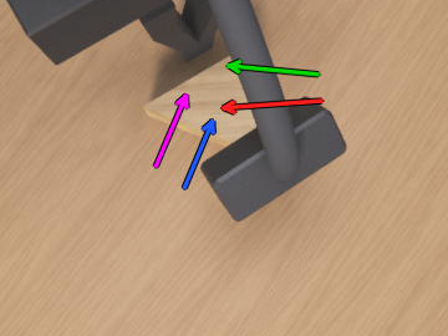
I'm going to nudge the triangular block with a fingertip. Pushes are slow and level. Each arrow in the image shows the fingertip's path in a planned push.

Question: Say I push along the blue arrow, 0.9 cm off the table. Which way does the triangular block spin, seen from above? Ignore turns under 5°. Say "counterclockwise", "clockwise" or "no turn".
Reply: no turn
